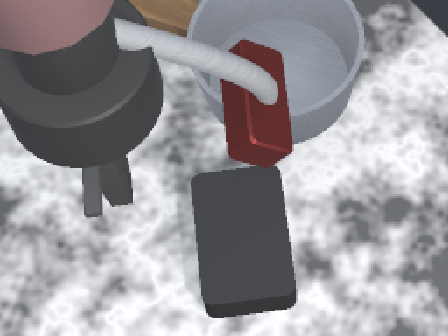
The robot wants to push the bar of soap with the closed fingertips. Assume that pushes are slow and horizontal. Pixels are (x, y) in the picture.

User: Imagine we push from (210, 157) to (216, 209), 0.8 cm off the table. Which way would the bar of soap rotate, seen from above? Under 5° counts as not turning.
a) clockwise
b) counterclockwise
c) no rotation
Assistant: b
